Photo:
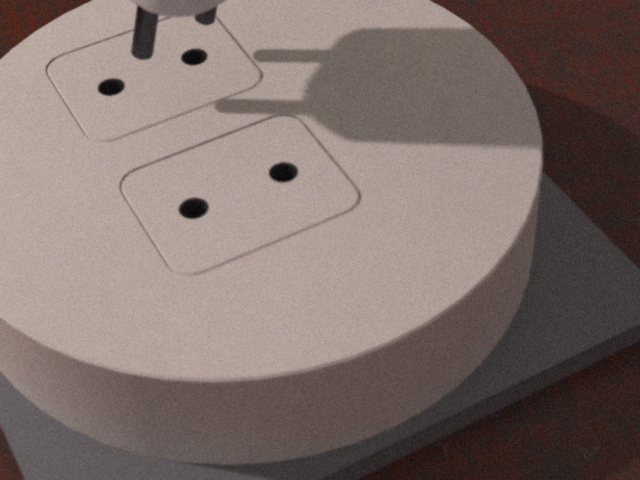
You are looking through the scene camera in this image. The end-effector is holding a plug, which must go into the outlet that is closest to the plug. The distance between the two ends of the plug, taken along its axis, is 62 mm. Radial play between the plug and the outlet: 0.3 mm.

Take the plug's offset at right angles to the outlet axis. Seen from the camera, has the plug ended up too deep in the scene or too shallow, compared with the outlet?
Too shallow
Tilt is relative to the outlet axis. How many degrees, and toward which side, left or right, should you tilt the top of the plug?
15 degrees, left
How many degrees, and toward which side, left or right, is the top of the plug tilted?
15 degrees, right
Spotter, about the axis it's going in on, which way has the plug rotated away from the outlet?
Counterclockwise
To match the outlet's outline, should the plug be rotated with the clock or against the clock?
with
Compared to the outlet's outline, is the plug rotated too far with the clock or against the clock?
against
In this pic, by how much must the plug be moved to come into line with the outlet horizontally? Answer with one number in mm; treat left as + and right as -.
+5.3 mm
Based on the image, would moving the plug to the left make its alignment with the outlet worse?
No
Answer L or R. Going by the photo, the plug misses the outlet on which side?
R
